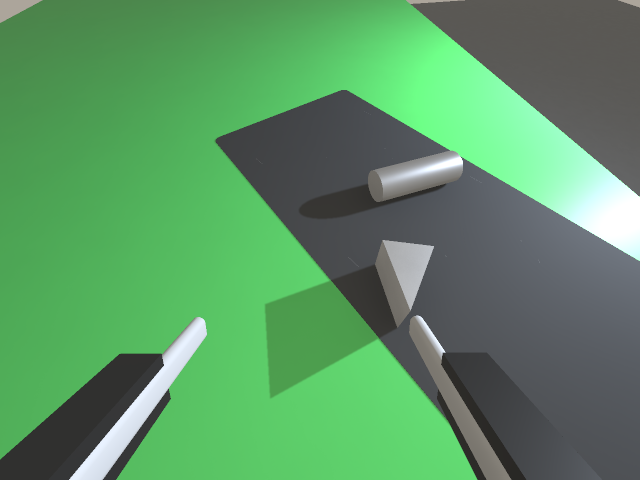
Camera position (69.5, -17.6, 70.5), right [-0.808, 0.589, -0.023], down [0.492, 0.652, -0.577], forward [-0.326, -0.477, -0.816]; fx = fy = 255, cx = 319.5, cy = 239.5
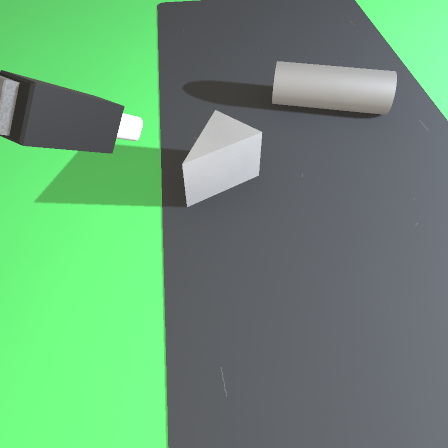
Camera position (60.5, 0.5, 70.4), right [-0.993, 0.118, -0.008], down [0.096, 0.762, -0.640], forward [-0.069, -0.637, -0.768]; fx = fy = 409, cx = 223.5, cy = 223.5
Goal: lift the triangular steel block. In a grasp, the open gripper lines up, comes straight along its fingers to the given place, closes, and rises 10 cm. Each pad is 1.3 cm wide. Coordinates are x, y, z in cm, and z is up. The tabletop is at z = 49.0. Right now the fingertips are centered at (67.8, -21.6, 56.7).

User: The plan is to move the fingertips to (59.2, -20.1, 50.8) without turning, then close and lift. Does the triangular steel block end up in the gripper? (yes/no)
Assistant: yes

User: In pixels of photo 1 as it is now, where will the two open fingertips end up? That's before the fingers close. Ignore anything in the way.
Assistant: (342, 298) and (477, 297)
